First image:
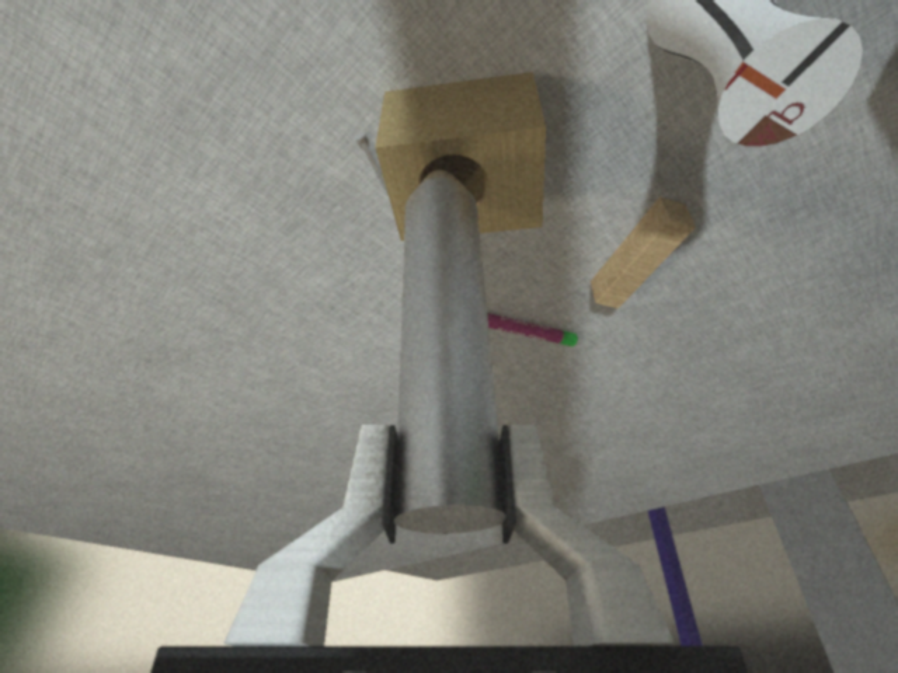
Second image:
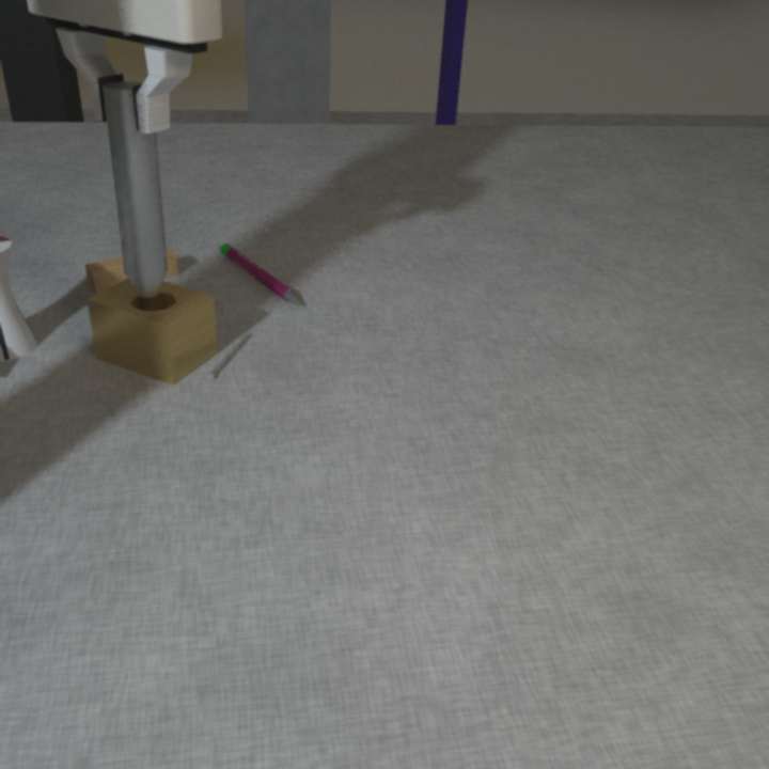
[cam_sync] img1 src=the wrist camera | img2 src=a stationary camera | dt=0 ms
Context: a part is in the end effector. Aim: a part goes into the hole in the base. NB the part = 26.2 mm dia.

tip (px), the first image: (440, 183)
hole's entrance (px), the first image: (453, 185)
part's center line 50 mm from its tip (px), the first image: (443, 282)
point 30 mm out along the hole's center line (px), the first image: (453, 234)
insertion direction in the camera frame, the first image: [0.00, -0.79, 0.61]
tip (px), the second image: (148, 293)
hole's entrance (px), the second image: (153, 300)
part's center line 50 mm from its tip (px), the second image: (140, 216)
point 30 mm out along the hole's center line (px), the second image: (148, 257)
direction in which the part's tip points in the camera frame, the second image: [-0.05, 0.87, 0.49]
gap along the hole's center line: 9.8 mm
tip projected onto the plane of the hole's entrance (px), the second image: (150, 307)
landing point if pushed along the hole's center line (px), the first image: (440, 169)
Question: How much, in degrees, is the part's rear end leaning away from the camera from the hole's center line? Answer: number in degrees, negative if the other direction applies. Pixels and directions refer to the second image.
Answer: +3
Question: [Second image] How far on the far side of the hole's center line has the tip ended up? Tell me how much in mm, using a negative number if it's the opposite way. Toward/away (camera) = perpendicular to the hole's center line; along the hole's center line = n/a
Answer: -8.8
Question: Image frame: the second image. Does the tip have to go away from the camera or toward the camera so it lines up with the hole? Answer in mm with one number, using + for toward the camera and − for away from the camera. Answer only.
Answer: -8.8
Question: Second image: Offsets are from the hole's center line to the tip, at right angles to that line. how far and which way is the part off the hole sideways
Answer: 2.7 mm left
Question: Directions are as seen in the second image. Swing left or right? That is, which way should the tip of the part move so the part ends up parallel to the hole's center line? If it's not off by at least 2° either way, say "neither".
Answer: neither
